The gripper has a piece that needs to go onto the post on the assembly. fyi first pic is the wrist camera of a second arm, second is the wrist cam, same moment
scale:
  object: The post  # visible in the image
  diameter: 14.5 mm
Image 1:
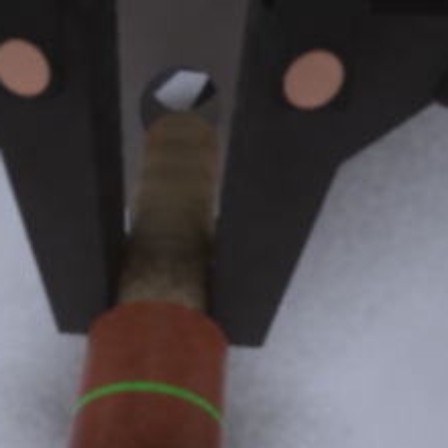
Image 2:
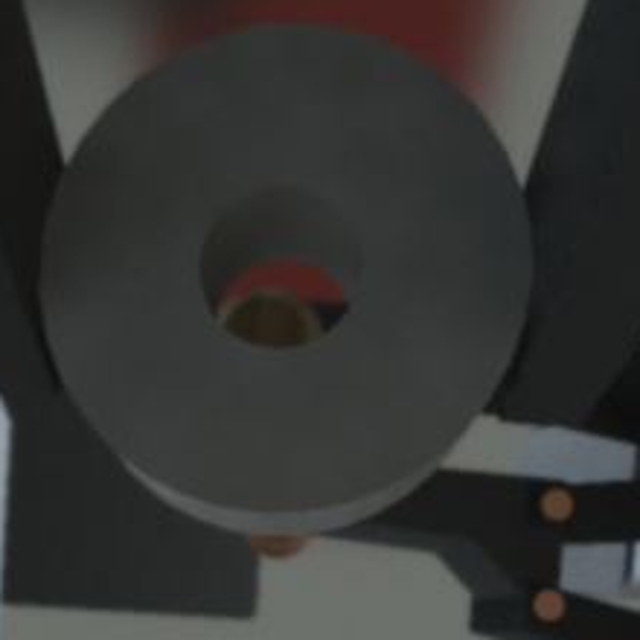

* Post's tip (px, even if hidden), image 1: [181, 145]
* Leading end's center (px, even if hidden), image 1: [179, 112]
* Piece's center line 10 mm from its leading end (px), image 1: [183, 82]
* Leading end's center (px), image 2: [283, 328]
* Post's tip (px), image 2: [263, 339]
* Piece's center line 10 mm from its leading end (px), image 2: [281, 289]
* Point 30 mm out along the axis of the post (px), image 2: [253, 208]
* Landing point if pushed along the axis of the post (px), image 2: [283, 348]
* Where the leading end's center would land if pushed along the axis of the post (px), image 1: [177, 132]

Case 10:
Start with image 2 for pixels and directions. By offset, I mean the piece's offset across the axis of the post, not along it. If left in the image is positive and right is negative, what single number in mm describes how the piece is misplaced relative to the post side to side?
-2.3 mm

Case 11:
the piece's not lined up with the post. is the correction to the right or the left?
to the left

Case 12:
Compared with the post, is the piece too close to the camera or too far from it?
Too close

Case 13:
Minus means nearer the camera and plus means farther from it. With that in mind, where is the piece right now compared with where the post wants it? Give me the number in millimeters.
-1.2 mm

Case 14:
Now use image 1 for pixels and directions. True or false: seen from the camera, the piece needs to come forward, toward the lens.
False

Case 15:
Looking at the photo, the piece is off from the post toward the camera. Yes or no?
Yes
